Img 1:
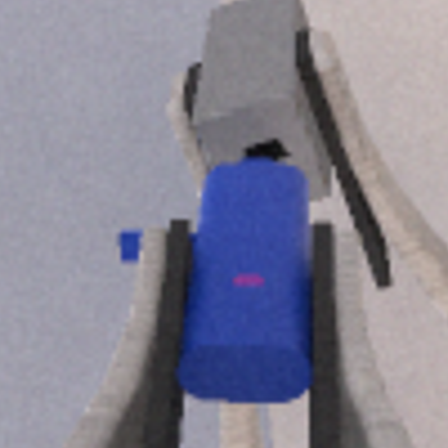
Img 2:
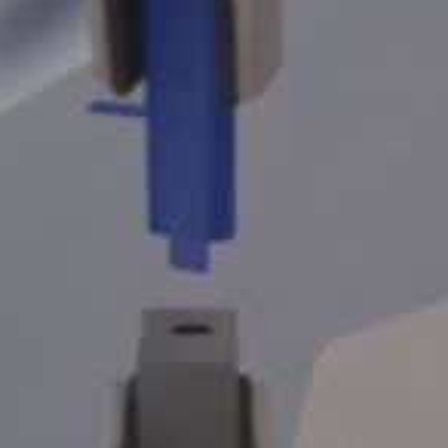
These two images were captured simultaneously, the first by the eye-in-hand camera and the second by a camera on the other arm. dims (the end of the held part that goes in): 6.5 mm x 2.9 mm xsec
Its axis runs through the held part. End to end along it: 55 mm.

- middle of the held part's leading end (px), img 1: (257, 169)
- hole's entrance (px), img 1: (263, 153)
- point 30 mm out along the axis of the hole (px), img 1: (259, 245)
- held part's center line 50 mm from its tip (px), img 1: (246, 351)
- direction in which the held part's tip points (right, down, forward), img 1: [0.02, -0.21, 0.98]
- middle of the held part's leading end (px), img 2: (191, 267)
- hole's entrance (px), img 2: (192, 329)
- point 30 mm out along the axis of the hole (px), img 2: (190, 152)
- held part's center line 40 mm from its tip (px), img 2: (189, 16)
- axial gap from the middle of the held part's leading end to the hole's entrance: 10.1 mm
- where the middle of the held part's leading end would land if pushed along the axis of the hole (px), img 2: (192, 323)
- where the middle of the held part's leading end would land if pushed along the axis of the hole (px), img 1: (259, 141)
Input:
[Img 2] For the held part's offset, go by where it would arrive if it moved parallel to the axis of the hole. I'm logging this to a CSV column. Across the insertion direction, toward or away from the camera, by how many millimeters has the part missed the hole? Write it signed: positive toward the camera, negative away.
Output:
-2.0
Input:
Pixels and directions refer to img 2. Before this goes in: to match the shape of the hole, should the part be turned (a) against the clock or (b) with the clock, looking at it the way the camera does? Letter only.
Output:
a
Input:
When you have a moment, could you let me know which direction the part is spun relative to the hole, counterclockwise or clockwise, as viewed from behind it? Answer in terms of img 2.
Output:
Clockwise
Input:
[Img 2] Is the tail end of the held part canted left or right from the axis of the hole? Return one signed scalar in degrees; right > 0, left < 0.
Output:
0
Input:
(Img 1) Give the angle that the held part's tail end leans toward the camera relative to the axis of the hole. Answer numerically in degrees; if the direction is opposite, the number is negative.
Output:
0
